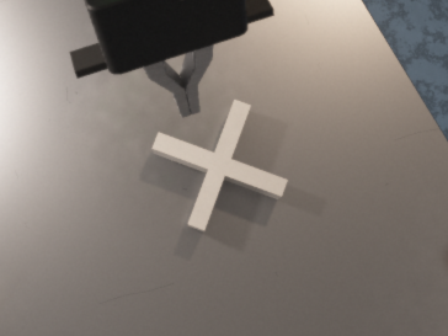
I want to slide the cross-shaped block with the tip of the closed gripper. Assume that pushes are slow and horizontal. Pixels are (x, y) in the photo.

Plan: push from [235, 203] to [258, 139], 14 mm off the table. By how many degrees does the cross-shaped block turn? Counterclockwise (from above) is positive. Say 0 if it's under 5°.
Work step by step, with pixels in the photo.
In the photo, it goes mostly up.
The center of mass is at [218, 166].
The push's line passes right of the center of mass.
Pushing up, right of the center of mass, turns it counterclockwise.
Answer: 45
